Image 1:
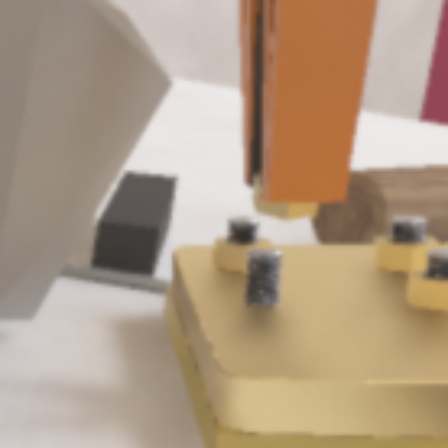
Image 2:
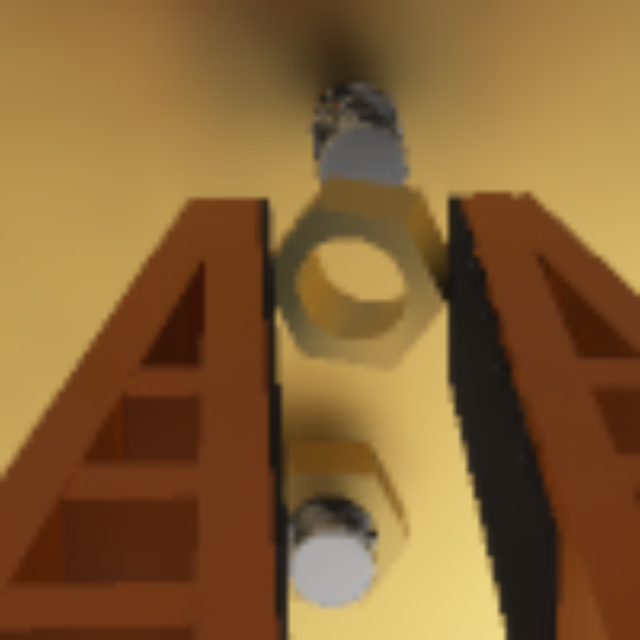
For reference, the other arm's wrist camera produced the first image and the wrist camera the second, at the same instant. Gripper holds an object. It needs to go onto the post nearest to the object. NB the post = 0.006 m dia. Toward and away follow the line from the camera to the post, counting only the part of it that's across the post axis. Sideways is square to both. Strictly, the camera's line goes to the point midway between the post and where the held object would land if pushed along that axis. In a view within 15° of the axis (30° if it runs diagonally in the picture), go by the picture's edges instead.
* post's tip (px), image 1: (264, 251)
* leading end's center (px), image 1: (283, 208)
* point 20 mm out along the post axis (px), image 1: (270, 136)
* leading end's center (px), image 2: (369, 252)
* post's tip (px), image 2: (362, 169)
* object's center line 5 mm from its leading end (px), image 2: (352, 289)
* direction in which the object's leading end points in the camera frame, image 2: [0.26, -0.29, 0.92]
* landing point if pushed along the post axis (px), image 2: (362, 208)
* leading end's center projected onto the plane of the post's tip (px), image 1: (280, 251)

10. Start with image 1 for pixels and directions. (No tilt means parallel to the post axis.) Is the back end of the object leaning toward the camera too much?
Yes

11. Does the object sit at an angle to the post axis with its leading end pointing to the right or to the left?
left

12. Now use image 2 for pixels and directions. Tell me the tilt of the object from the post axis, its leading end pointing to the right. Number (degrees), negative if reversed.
16

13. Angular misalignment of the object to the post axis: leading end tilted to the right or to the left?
right
